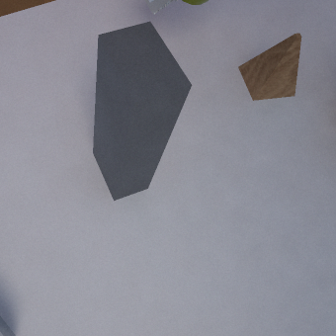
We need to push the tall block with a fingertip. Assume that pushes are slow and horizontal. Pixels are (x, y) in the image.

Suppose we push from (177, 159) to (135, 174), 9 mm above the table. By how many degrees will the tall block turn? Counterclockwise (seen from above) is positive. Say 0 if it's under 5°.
-32
